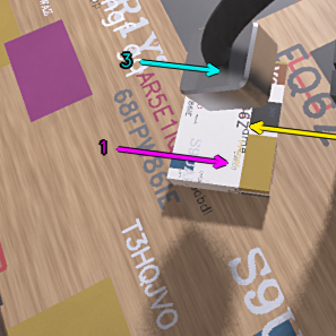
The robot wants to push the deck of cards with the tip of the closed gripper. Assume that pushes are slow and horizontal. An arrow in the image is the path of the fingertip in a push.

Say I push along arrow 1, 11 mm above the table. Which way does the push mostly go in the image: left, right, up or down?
right

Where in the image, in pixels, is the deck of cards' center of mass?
(231, 122)

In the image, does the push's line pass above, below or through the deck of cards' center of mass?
Below it

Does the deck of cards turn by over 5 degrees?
Yes
